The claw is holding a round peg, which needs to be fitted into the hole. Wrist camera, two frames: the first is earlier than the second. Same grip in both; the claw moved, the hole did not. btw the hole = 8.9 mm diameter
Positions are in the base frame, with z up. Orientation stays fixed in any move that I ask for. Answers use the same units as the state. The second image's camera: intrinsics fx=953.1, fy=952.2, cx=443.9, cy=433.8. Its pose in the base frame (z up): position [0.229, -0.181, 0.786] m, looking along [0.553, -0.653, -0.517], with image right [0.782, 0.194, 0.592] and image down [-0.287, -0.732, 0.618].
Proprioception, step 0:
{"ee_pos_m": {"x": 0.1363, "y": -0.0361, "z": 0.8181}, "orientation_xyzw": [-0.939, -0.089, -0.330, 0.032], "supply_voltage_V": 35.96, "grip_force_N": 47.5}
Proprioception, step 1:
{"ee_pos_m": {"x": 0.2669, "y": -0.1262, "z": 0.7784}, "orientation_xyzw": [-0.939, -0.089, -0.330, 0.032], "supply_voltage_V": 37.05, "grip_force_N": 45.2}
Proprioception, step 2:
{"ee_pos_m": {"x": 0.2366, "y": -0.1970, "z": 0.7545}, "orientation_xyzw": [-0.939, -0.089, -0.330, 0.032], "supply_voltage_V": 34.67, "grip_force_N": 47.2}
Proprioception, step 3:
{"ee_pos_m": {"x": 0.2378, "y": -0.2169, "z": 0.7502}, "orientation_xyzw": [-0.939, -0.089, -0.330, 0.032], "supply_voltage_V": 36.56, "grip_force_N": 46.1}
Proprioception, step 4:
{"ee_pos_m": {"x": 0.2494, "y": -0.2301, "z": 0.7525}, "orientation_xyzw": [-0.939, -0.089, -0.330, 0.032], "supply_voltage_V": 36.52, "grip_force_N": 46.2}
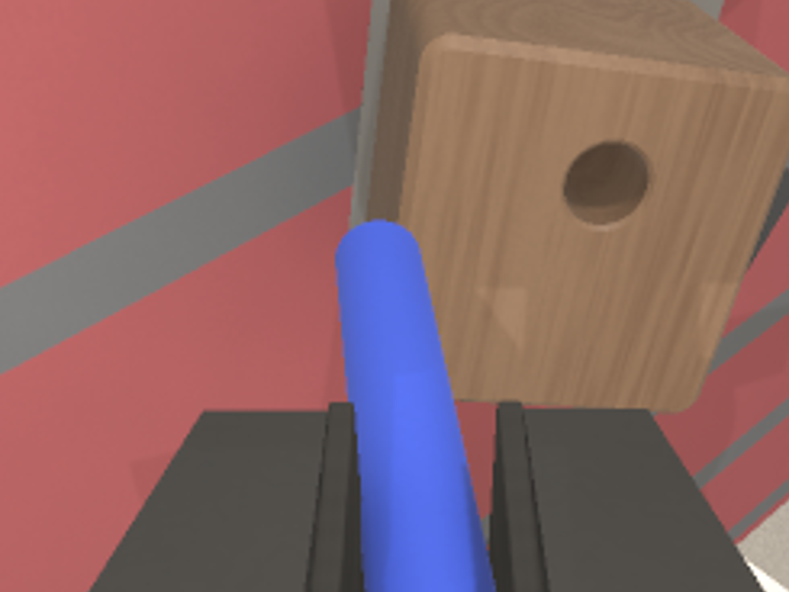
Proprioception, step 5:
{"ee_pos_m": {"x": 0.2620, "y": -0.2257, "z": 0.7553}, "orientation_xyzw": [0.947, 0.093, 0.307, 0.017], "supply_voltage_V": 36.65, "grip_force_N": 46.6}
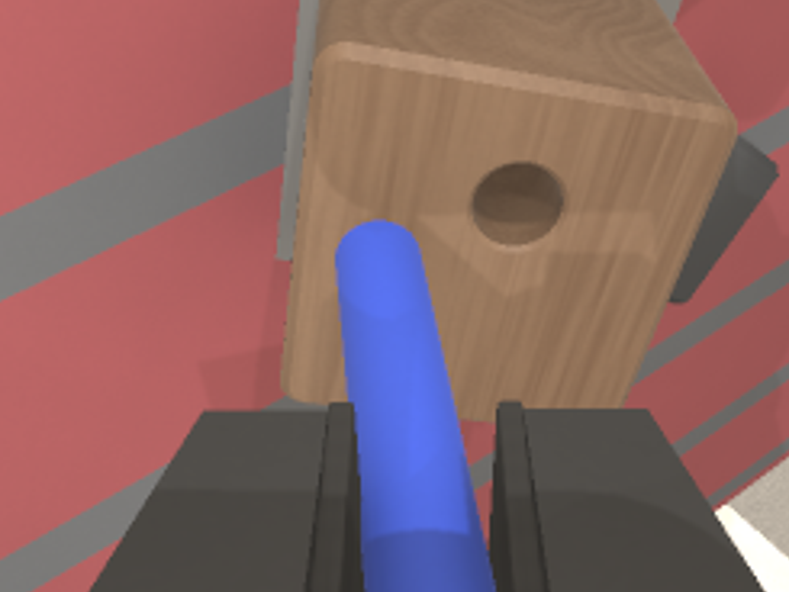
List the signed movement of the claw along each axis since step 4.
{"x": 0.0126, "y": 0.0044, "z": 0.0028}
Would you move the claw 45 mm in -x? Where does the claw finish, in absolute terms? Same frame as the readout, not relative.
{"x": 0.2170, "y": -0.2257, "z": 0.7553}
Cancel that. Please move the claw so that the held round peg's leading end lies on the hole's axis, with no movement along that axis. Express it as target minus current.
{"x": 0.0110, "y": 0.0043, "z": 0.0072}
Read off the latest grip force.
46.6 N
